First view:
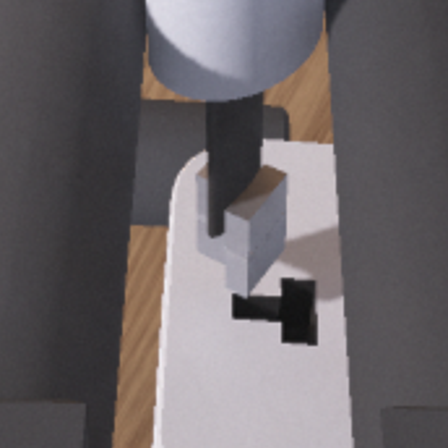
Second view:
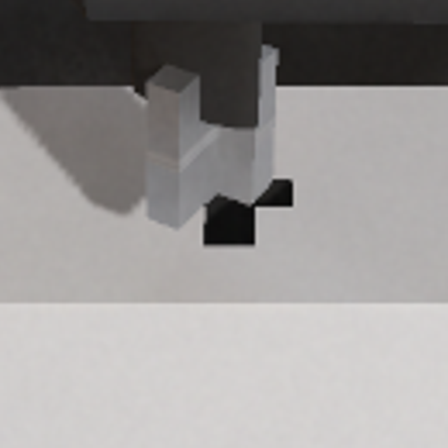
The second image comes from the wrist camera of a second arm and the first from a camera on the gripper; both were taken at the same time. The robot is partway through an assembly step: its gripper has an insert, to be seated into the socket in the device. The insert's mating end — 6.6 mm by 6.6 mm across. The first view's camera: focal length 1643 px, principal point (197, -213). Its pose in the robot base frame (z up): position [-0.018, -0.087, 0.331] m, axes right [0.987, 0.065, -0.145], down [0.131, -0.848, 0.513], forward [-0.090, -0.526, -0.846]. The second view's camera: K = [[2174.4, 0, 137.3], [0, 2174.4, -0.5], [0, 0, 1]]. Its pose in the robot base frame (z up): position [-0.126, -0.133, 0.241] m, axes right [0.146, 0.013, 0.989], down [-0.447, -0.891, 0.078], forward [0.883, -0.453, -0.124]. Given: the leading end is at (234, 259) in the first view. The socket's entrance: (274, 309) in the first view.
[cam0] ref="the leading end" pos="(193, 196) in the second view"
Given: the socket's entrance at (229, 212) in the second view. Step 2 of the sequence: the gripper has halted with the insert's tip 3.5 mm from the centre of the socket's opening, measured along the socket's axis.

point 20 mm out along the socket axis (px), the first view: (297, 134)
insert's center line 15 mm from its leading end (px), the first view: (235, 130)
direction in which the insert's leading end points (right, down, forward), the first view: [0.00, 0.86, 0.51]
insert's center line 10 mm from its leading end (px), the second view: (194, 46)
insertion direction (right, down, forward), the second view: [0.02, 0.89, 0.45]
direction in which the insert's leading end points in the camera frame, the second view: [0.01, 0.86, 0.51]
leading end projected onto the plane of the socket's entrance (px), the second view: (194, 248)
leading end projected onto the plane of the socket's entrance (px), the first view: (231, 288)
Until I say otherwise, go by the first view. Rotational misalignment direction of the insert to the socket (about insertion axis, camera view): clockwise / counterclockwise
clockwise
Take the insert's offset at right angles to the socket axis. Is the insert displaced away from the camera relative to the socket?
Yes
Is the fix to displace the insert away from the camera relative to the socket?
No
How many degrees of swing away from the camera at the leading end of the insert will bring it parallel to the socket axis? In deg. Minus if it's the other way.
-1.5
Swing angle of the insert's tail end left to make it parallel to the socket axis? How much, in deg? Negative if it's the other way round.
-4.1
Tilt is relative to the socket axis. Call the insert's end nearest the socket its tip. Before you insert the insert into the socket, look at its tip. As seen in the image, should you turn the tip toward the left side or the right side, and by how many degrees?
The left side, 4.1 degrees
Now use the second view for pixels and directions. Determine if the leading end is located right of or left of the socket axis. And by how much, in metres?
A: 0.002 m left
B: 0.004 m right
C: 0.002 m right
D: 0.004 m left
A
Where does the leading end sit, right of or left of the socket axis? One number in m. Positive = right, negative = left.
-0.002
